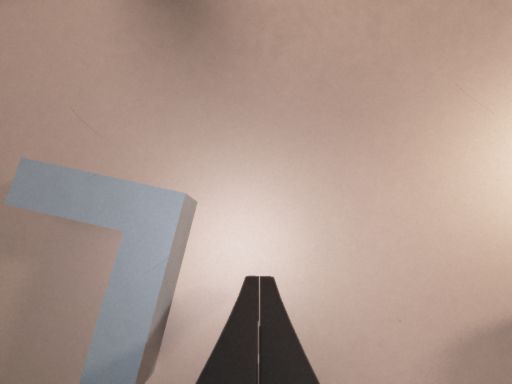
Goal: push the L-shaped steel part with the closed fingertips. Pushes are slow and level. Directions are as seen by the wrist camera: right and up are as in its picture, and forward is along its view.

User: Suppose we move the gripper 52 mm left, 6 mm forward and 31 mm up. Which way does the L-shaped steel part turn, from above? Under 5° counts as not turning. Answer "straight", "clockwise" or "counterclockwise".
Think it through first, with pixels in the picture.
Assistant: The push goes from [259, 280] to [137, 202].
In the picture, it goes mostly left.
The center of mass is at [122, 247].
The push's line passes above the center of mass.
Pushing left, above the center of mass, turns it counterclockwise.
Answer: counterclockwise
